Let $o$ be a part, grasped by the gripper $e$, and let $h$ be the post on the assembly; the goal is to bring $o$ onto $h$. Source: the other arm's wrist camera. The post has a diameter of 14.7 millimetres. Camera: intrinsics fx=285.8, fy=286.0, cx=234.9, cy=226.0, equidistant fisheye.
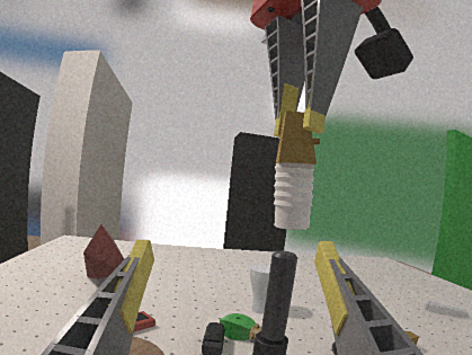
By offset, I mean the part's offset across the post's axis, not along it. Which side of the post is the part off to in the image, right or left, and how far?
Right, 1.7 mm

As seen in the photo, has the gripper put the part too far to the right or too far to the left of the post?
It has put it too far to the right.

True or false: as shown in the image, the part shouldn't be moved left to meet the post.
False

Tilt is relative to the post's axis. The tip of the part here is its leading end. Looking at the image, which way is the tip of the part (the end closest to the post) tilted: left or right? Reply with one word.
right

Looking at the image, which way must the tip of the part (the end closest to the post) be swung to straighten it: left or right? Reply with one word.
left

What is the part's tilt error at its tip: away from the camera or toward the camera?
The tip is off by 3.8° away from the camera.

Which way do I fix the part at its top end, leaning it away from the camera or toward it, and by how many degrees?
Away from the camera, 3.8°

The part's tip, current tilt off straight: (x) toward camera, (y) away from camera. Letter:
y
